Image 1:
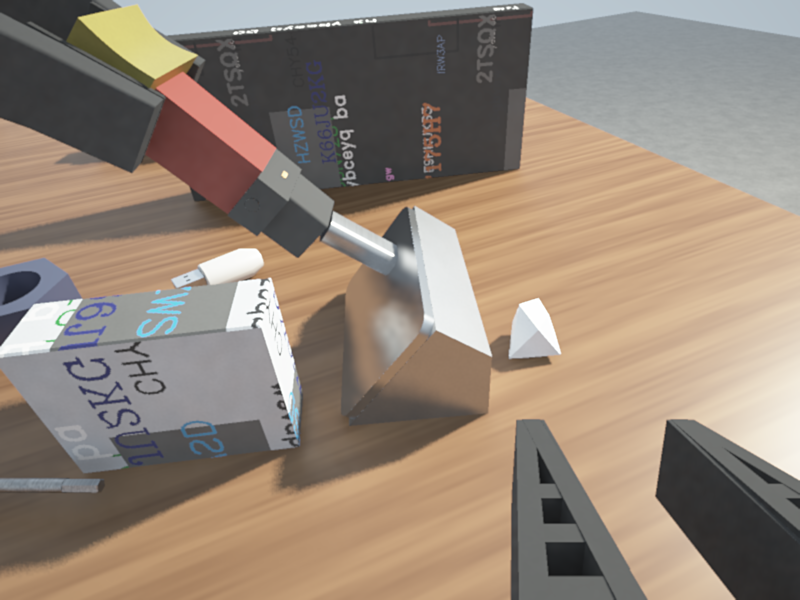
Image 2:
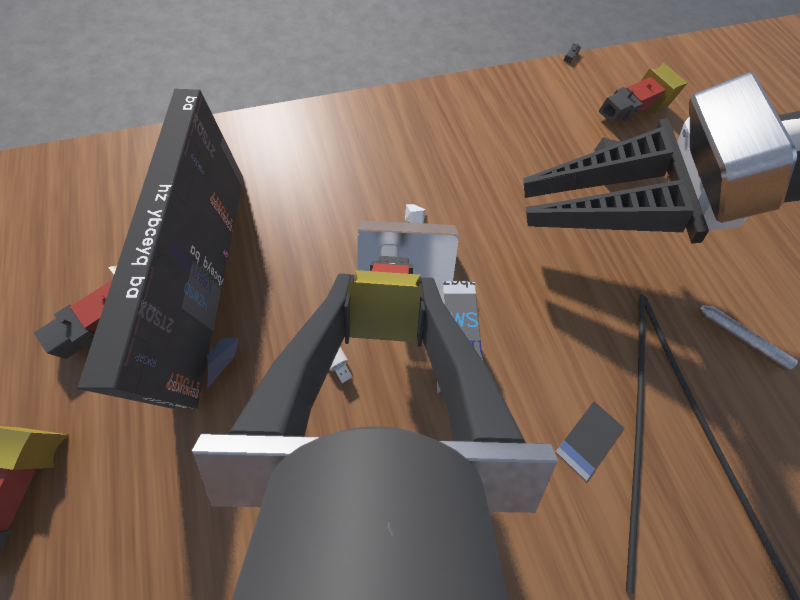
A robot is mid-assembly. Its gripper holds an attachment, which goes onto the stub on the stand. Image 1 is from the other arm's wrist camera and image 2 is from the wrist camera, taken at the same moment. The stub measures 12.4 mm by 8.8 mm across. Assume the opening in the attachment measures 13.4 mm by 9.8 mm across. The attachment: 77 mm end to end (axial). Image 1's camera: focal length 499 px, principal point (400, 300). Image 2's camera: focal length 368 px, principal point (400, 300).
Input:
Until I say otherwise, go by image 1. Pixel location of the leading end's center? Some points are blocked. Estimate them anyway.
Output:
(316, 229)
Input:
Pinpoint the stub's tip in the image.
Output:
(326, 226)
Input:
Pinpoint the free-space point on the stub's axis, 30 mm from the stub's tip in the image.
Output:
(241, 181)
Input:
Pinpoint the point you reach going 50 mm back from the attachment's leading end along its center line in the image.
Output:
(179, 124)
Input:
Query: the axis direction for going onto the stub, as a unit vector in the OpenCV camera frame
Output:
[0.83, 0.41, 0.38]
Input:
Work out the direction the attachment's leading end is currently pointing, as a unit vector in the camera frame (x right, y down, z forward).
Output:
[0.73, 0.56, 0.40]
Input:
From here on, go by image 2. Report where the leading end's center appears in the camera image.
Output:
(393, 268)
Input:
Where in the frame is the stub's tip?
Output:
(389, 264)
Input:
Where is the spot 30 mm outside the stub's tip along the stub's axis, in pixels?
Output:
(388, 285)
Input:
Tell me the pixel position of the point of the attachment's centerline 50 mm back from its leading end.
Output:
(387, 293)
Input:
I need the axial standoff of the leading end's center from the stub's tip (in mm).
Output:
2.7 mm
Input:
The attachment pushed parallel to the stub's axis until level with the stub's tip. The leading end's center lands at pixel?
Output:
(393, 266)
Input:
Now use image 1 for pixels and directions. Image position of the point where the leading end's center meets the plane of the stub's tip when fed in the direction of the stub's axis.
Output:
(323, 233)
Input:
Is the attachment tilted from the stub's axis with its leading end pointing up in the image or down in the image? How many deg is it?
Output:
Down, 10 deg
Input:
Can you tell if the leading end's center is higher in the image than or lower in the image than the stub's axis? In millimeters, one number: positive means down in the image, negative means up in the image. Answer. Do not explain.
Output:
2.5
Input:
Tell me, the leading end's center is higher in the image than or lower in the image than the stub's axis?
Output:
Lower
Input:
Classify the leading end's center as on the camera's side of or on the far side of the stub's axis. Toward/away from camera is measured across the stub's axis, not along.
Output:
Camera's side
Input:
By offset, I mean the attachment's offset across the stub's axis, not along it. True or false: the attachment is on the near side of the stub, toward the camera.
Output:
True
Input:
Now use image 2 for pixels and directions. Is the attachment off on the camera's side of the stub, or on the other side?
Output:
the other side
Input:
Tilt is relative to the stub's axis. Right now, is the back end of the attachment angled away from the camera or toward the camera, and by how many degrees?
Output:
Toward the camera, 10 degrees
